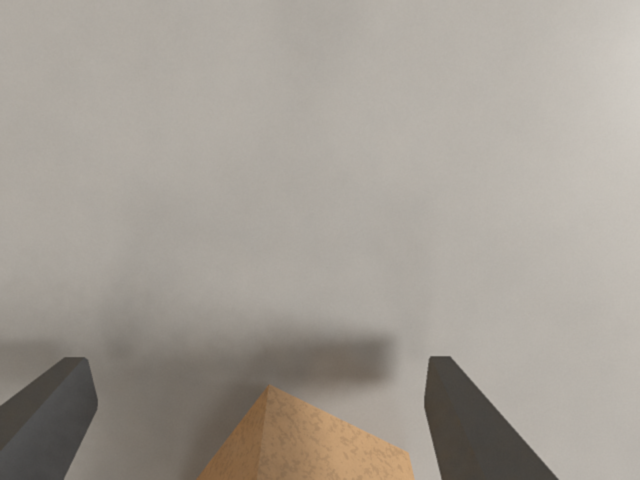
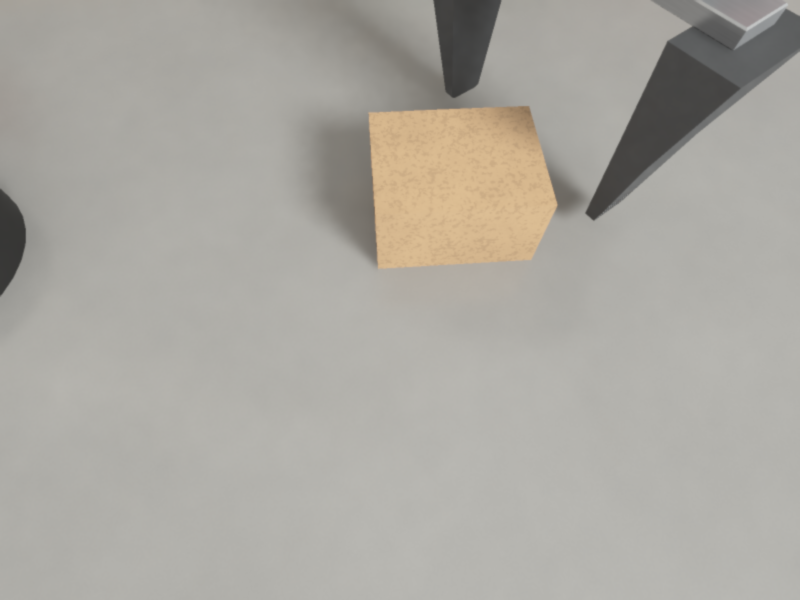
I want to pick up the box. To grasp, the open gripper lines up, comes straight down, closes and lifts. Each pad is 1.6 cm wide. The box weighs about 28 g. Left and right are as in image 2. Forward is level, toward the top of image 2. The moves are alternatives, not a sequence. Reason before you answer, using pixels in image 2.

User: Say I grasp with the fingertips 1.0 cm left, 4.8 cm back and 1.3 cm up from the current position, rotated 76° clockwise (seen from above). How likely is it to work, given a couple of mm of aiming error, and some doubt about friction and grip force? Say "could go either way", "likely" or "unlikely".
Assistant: Open fingertips: (460, 288) and (579, 147)
Their height above the table: 2.2 cm
Way in: clear.
The fingers overlap it by 1.4 cm from their tips.
They meet a corner or a slope.
That's too steep for friction to hold.
Answer: unlikely

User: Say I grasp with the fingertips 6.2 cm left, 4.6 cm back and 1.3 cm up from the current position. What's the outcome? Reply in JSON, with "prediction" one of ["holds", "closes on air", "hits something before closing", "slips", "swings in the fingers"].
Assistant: Open fingertips: (326, 140) and (460, 284)
Their height above the table: 2.2 cm
Way in: clear.
The fingers overlap it by 1.4 cm from their tips.
They meet a corner or a slope.
That's too steep for friction to hold.
Answer: {"prediction": "slips"}

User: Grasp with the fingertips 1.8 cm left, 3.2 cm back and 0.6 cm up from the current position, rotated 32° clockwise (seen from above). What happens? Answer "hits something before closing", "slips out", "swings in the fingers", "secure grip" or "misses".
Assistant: Open fingertips: (479, 117) and (515, 282)
Their height above the table: 1.4 cm
Way in: clear.
The fingers overlap it by 2.1 cm from their tips.
Width at the pads: 4.9 cm
Once gripped, the pads press on it head-on.
Weight: about 28 g
Center of mass: (452, 188), 1.8 cm horizontally from the middle of where it's gripped
The pads can hold that.
Answer: secure grip

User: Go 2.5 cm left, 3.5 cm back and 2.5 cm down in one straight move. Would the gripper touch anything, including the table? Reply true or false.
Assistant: Path of the gripper's tip: (526, 145) to (468, 240)
Height above the table: 0.9 cm to -1.6 cm
After 1.8 cm, a finger hits the table at (570, 255).
Answer: true

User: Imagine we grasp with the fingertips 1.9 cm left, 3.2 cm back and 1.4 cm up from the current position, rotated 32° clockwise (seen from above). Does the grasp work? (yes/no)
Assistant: Open fingertips: (481, 102) and (519, 270)
Their height above the table: 2.3 cm
Way in: clear.
The fingers overlap it by 1.3 cm from their tips.
Width at the pads: 4.8 cm
Once gripped, the pads press on it head-on.
Weight: about 28 g
Center of mass: (452, 188), 1.8 cm horizontally from the middle of where it's gripped
The pads can hold that.
Answer: yes
